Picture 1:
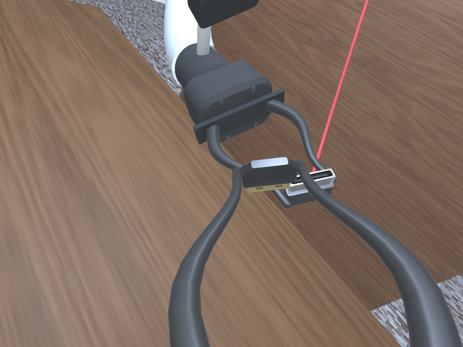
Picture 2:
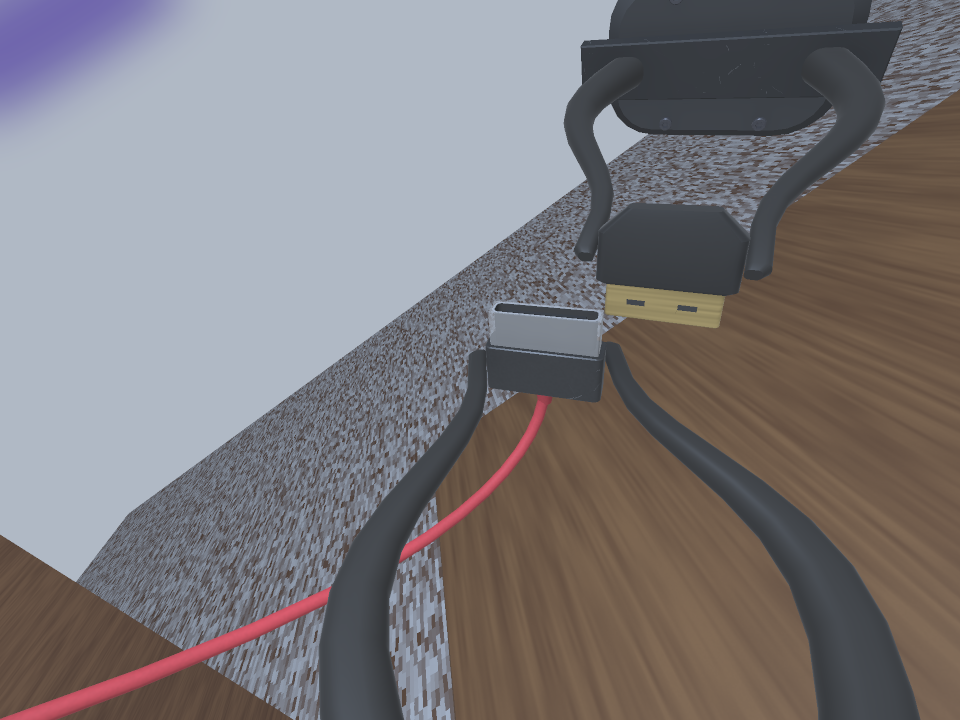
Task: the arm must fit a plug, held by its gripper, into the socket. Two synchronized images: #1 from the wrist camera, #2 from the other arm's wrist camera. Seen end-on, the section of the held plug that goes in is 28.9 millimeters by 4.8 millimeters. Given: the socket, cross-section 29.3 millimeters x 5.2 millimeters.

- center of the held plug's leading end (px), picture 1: [268, 187]
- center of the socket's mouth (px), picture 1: [311, 177]
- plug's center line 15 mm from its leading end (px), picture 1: [268, 175]
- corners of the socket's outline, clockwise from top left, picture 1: [289, 178], [330, 169], [333, 175], [291, 184]
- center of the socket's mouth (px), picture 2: [545, 311]
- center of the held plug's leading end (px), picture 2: [659, 317]
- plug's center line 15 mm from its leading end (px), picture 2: [667, 264]
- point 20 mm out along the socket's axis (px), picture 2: [545, 243]
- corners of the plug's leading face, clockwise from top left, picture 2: [607, 307], [719, 321], [718, 329], [603, 314]
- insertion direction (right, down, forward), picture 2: [0.06, 0.84, 0.54]
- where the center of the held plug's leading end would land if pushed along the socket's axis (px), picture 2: [659, 319]
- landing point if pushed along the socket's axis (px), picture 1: [268, 187]
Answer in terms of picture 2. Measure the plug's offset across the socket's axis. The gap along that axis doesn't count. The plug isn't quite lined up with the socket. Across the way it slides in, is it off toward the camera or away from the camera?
toward
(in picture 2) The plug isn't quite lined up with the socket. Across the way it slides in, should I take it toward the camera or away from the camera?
away
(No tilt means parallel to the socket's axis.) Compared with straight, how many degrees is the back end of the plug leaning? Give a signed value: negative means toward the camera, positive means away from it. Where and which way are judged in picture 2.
+3°
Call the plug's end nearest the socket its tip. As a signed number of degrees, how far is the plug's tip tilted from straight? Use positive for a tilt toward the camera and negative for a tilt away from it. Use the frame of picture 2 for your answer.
+3°
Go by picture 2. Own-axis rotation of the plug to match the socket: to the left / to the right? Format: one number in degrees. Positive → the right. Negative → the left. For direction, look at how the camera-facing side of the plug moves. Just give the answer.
+6
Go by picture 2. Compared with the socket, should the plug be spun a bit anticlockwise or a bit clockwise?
anticlockwise
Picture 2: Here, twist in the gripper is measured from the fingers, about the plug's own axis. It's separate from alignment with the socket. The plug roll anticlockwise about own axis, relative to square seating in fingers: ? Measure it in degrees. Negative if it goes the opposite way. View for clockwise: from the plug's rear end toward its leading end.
+1
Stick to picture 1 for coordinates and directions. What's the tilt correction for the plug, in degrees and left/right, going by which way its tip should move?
2° right
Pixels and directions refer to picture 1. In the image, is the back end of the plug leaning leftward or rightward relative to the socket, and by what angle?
Rightward, 2°
